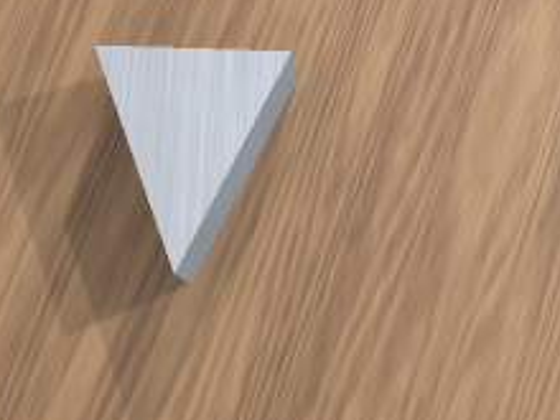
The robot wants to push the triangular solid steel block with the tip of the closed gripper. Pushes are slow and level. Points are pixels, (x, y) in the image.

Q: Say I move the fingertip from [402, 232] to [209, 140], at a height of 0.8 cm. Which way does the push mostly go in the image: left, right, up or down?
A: left

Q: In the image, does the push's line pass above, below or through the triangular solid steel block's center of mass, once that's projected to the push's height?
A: Through it

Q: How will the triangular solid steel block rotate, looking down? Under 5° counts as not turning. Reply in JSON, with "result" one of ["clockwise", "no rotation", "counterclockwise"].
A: {"result": "no rotation"}
